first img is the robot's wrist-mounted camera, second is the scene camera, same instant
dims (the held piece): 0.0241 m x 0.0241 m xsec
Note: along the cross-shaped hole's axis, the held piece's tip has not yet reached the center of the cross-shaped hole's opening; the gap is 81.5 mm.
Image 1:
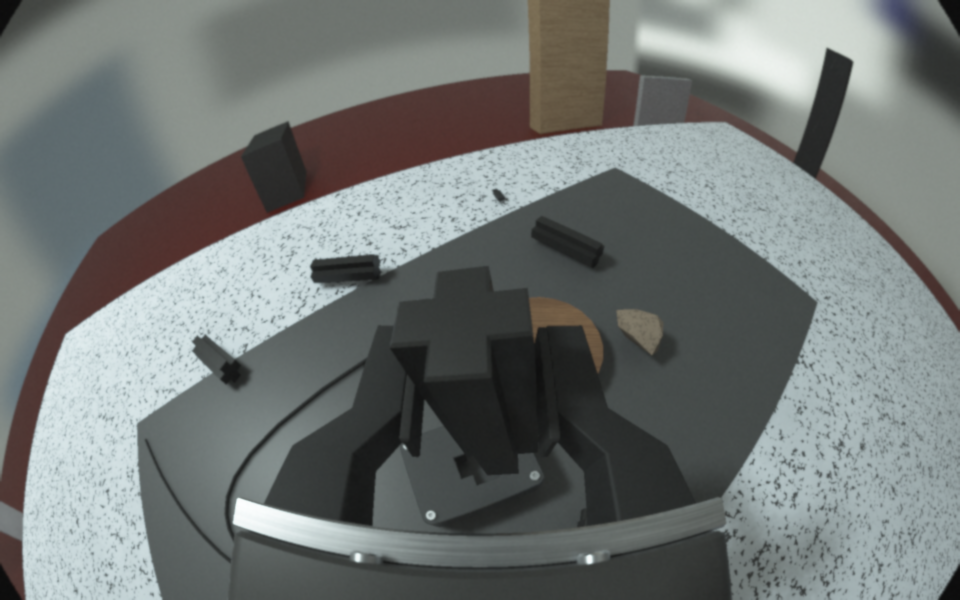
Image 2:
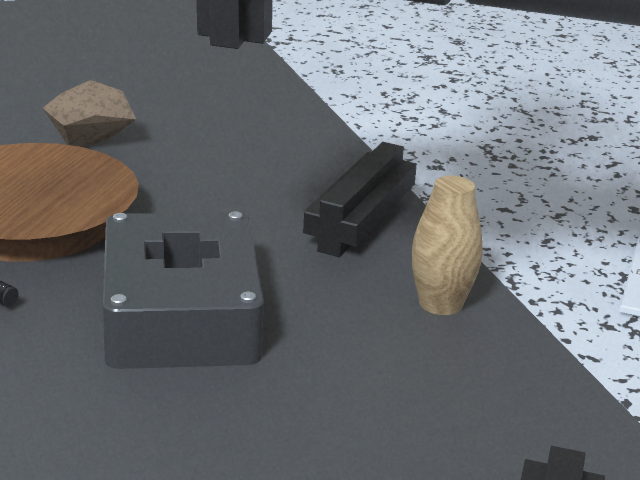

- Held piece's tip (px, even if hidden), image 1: (502, 441)
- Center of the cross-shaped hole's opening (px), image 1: (479, 459)
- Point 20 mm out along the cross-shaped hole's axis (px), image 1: (477, 450)
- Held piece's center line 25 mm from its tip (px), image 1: (492, 414)
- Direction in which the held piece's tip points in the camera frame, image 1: [0.16, 0.65, 0.74]
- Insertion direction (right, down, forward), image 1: [0.07, 0.66, 0.75]
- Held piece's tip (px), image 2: (234, 34)
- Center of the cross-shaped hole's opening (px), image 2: (182, 249)
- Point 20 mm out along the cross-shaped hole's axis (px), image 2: (182, 201)
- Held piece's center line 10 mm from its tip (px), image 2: (234, 7)
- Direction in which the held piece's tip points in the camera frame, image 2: [-0.03, 0.84, 0.55]
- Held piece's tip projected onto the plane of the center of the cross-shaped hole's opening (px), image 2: (230, 238)
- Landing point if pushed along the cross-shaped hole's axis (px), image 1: (504, 483)

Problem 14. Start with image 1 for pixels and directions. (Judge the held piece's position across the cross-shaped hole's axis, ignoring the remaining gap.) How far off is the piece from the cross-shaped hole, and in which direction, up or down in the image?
14 mm down

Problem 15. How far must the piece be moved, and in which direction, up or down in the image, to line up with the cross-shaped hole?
14 mm up

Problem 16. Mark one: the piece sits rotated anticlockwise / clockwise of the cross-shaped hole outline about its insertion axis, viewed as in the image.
clockwise

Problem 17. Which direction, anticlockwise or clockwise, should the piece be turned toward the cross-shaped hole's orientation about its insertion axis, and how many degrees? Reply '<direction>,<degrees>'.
anticlockwise,21.4

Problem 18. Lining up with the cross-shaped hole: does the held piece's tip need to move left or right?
Left

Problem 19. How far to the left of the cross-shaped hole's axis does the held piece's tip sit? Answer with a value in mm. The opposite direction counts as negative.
-14

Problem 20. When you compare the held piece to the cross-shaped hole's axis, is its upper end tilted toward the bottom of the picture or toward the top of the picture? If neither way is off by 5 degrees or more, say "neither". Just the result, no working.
neither
